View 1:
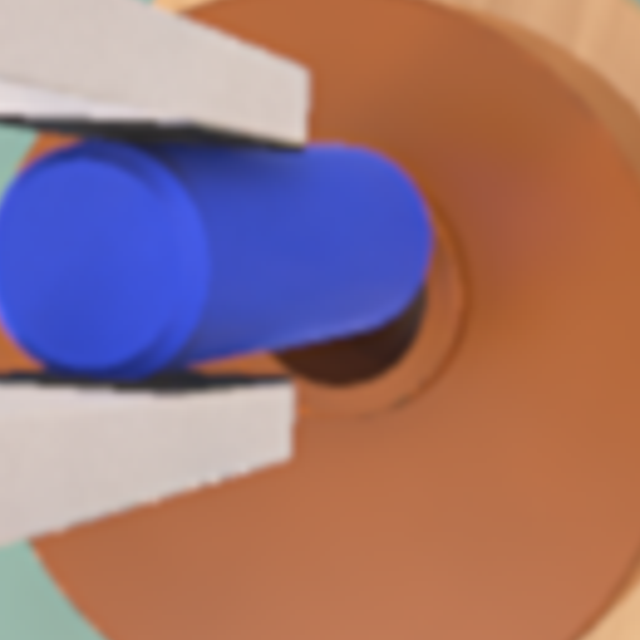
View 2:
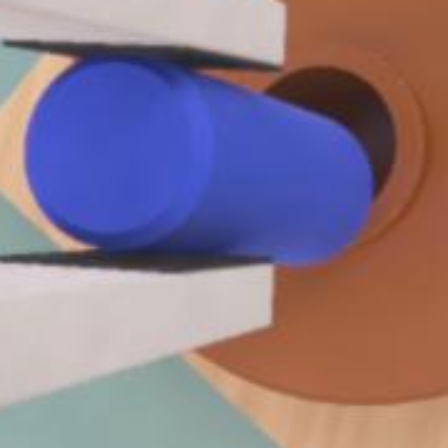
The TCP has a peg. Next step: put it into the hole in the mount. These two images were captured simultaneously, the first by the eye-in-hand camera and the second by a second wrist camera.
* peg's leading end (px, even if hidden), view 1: [349, 238]
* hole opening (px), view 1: [335, 292]
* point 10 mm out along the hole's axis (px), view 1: [293, 299]
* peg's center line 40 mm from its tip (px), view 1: [147, 258]
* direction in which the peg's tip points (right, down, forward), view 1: [0.19, -0.07, 0.98]
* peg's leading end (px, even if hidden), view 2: [303, 189]
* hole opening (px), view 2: [318, 145]
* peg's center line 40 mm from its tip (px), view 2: [155, 157]
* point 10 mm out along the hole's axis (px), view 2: [289, 136]
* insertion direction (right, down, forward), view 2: [0.13, 0.07, 0.99]
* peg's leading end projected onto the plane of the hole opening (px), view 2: [304, 190]
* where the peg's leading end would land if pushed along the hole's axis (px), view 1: [350, 237]

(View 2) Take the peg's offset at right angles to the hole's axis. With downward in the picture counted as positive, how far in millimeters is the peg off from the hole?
+5.6 mm

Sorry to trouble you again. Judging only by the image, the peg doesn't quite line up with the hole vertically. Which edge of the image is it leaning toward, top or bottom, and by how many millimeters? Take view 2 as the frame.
Bottom, 5.6 mm

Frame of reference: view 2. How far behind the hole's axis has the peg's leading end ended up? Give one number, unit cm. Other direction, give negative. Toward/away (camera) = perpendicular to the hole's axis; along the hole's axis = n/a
0.03

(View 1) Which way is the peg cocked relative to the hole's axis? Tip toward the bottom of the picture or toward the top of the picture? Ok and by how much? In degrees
0 degrees
